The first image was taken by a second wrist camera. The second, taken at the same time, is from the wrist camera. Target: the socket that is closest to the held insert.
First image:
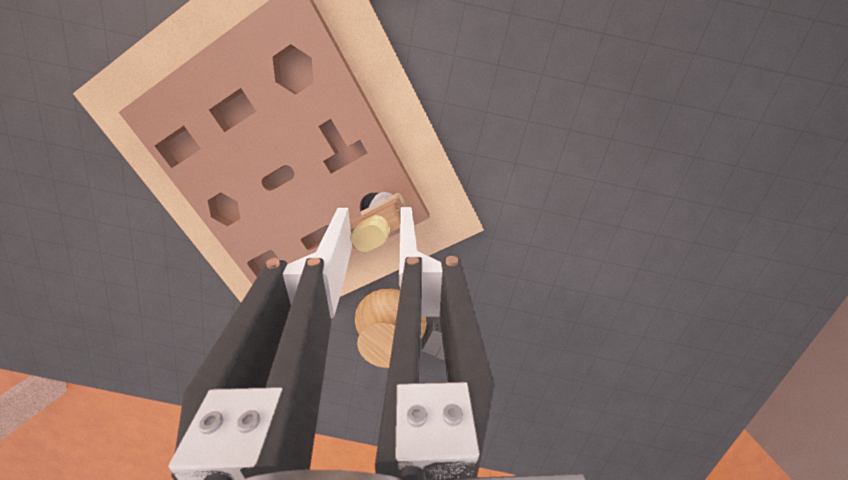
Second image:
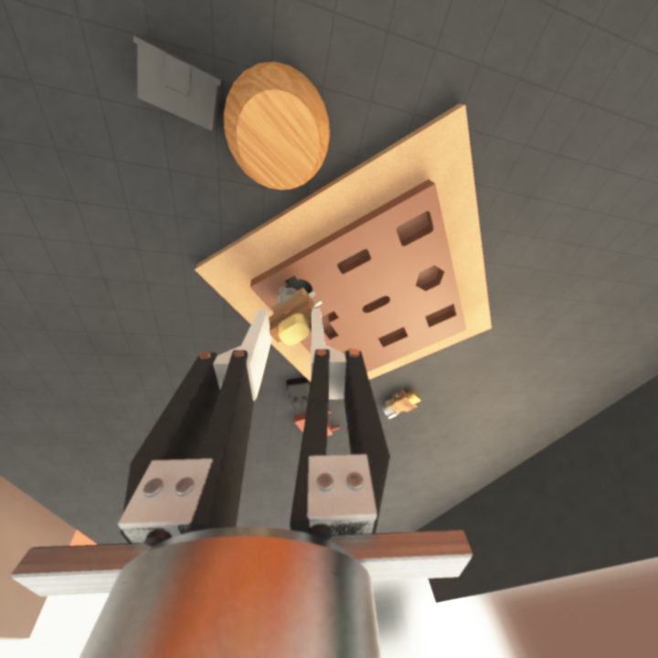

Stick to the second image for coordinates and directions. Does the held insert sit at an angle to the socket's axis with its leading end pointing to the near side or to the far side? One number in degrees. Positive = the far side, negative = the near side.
7

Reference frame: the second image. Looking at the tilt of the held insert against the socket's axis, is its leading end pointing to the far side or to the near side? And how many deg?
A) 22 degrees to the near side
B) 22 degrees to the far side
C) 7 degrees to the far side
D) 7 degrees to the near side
C

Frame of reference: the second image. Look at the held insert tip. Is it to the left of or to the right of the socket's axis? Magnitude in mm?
Left, 7.3 mm

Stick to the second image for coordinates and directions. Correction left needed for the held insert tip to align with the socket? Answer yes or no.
No

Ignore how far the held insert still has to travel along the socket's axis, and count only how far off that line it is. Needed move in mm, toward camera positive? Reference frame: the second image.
3.3 mm

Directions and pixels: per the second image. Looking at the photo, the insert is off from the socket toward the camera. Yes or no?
No

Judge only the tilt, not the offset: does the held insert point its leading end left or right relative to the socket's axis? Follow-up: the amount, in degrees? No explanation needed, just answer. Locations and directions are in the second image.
Left, 2 degrees

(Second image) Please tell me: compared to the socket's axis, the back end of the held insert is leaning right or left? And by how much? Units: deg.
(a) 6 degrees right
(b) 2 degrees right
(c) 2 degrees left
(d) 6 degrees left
b

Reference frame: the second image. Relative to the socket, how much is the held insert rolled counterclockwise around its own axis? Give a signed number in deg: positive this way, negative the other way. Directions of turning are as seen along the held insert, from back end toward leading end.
1
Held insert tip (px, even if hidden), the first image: (386,204)
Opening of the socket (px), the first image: (375,208)
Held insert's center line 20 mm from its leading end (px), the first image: (379,217)
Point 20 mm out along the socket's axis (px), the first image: (368,217)
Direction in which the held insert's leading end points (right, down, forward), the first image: [0.10, -0.45, 0.89]
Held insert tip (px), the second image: (289,297)
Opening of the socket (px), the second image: (299,291)
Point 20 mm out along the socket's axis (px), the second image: (300,308)
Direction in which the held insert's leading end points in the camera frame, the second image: [-0.18, -0.58, 0.79]
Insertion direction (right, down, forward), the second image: [-0.14, -0.67, 0.73]
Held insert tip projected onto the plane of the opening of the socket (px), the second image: (289,295)
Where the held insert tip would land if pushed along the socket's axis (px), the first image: (386,203)

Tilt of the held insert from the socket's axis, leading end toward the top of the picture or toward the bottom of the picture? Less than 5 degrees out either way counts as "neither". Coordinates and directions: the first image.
Up

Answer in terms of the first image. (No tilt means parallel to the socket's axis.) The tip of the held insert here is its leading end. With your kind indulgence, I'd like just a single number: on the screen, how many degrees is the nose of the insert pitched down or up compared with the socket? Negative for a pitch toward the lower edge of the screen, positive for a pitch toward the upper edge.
+7°
